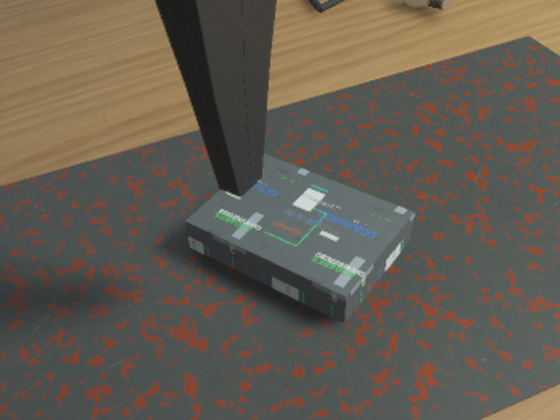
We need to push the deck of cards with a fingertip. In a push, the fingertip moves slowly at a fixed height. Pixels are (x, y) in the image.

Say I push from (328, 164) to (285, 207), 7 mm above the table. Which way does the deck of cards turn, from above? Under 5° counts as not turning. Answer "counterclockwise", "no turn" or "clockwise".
counterclockwise
